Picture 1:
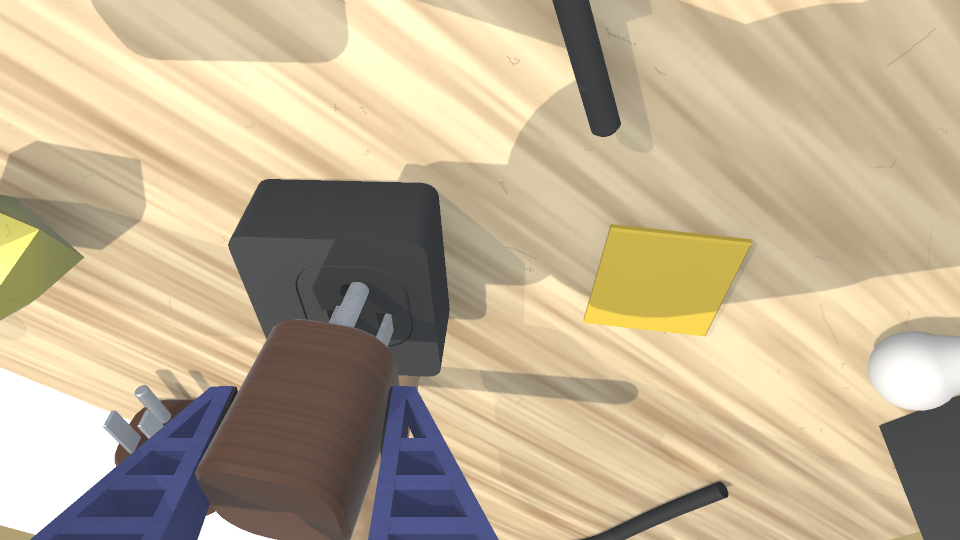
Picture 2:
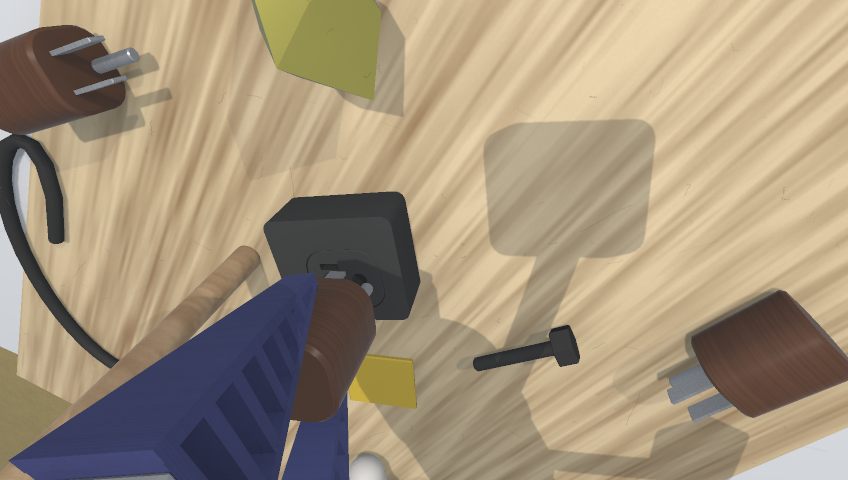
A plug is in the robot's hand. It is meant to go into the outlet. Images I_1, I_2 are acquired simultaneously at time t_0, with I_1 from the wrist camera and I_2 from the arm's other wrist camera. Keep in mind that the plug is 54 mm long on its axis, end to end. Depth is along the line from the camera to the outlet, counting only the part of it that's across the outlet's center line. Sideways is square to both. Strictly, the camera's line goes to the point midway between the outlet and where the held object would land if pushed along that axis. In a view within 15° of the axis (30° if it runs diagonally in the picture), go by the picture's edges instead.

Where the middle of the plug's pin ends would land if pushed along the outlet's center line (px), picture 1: (364, 300)
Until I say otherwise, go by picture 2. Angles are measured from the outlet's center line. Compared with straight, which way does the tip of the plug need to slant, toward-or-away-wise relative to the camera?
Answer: Toward the camera
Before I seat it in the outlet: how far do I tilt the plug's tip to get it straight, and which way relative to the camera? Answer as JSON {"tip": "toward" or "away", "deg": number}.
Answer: {"tip": "toward", "deg": 5}
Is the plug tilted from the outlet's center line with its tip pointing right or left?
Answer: Right
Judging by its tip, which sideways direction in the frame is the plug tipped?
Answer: Right
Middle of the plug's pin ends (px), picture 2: (353, 287)
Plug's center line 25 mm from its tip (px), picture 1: (327, 387)
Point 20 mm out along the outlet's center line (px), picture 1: (336, 373)
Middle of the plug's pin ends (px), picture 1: (363, 303)
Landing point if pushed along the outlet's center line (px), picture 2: (354, 285)
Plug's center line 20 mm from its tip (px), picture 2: (333, 316)
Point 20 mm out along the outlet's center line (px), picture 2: (325, 313)
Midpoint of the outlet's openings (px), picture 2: (345, 280)
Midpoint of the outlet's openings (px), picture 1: (355, 308)
